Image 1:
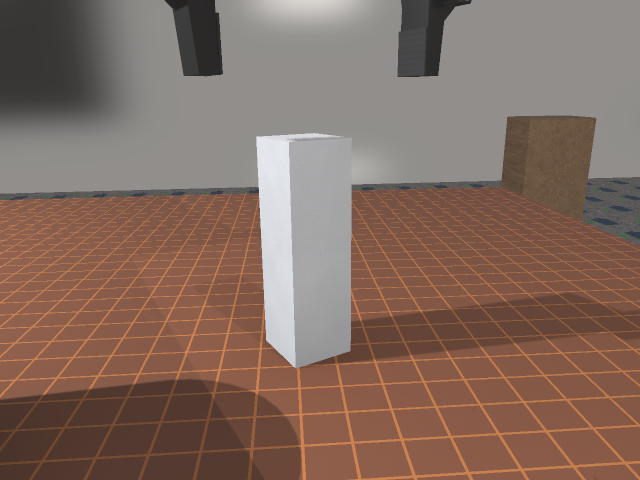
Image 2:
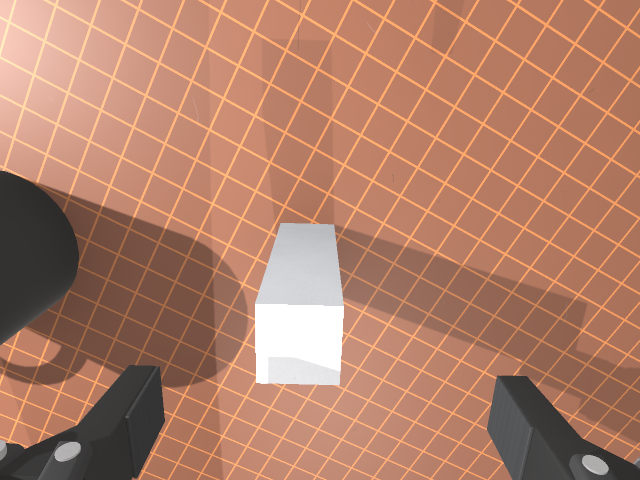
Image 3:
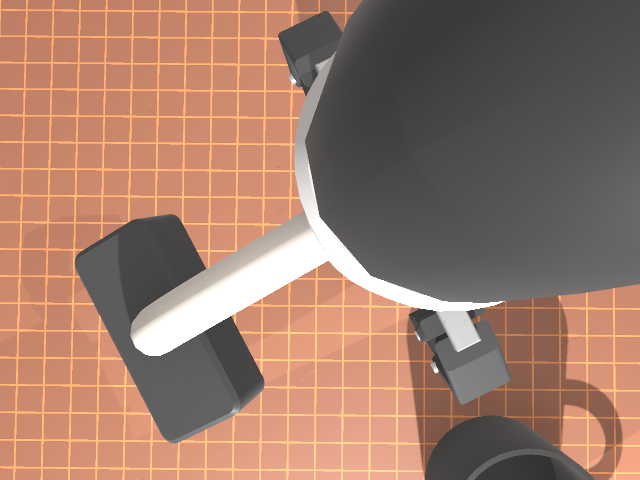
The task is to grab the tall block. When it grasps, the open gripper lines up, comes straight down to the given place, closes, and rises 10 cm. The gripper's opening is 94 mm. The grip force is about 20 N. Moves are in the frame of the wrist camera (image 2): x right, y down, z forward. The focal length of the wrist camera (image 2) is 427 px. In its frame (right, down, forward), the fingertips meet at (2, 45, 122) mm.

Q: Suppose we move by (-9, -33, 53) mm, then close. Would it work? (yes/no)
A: yes
